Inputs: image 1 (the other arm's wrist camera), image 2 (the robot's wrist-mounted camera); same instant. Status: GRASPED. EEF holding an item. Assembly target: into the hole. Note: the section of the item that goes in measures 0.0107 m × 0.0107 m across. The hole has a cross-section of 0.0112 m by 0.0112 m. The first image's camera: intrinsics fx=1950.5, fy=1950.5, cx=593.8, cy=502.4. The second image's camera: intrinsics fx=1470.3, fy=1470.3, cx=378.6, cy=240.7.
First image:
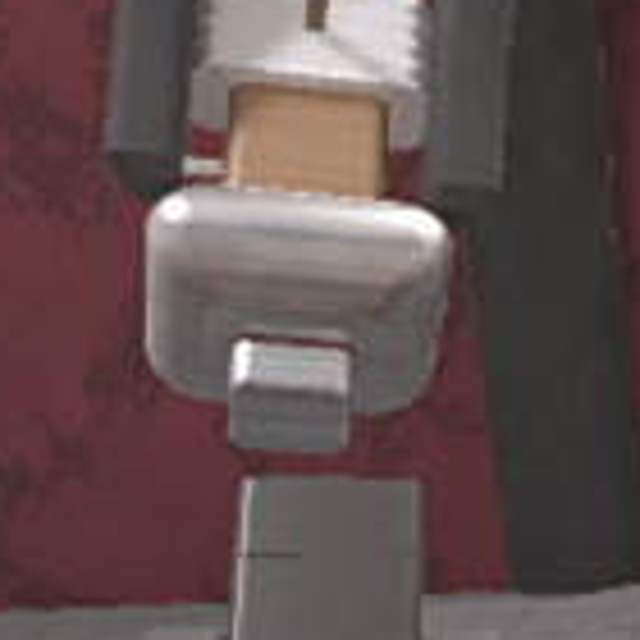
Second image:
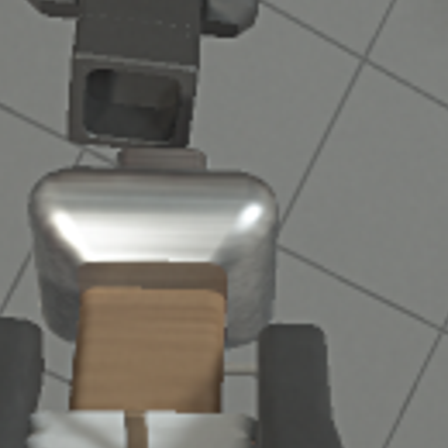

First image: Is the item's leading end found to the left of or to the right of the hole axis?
left
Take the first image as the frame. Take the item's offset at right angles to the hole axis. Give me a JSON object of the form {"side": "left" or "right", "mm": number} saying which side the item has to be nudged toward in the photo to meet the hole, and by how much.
{"side": "right", "mm": 4}
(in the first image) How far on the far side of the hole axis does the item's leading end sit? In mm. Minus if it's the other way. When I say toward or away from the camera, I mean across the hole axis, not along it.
1
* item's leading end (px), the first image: x=289, y=420
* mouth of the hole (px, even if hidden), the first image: x=334, y=522
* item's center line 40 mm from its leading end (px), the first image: x=310, y=84
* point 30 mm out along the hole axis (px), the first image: x=348, y=247
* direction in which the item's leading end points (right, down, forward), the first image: [0.03, 0.86, -0.52]
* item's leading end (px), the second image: x=163, y=178
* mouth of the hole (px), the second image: x=131, y=107
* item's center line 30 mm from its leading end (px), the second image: x=147, y=383
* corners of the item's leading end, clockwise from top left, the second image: x=117, y=146, x=206, y=149, x=206, y=208, x=121, y=206
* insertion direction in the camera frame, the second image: [-0.05, -0.75, 0.67]
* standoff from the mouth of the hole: 11 mm
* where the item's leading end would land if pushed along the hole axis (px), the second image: x=167, y=115
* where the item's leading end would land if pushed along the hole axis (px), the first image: x=282, y=525
